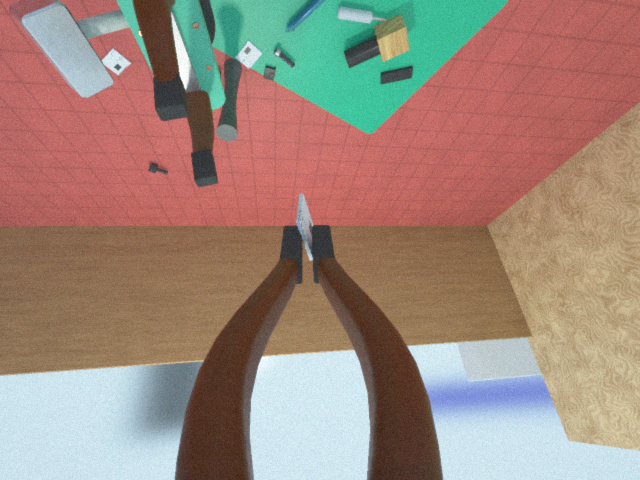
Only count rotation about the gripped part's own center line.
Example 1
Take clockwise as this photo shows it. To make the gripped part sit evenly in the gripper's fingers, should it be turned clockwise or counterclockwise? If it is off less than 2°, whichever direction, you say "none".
Clockwise
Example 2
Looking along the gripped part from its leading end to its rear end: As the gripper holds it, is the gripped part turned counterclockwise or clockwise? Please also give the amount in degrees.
15° clockwise
